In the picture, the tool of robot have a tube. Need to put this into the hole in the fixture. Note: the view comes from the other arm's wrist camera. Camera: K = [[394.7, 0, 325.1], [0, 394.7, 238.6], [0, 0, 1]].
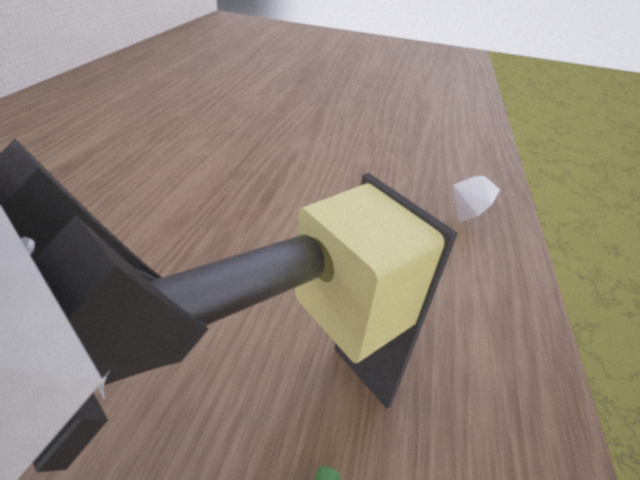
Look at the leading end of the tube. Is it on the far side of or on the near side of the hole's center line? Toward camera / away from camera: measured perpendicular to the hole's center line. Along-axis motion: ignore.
far side

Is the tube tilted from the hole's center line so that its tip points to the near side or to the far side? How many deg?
far side, 13.3°

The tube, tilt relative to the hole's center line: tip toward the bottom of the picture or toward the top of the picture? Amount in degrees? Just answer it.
down, 3.3°

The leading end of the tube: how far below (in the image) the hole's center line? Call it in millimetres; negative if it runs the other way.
-3.5

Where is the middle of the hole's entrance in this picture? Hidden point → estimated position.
(318, 259)

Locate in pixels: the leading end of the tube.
(307, 257)

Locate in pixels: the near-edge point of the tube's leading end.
(322, 250)

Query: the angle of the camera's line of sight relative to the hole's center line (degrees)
61.6°

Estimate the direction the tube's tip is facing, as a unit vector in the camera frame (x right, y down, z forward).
[0.69, -0.23, 0.69]

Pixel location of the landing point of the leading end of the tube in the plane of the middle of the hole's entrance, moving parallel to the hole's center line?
(312, 255)

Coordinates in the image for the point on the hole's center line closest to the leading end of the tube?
(314, 262)
